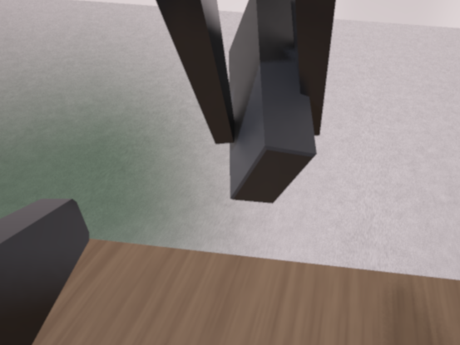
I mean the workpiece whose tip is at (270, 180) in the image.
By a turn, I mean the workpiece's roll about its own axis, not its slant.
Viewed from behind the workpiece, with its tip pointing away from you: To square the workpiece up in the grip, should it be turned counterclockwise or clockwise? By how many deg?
Clockwise, 26°
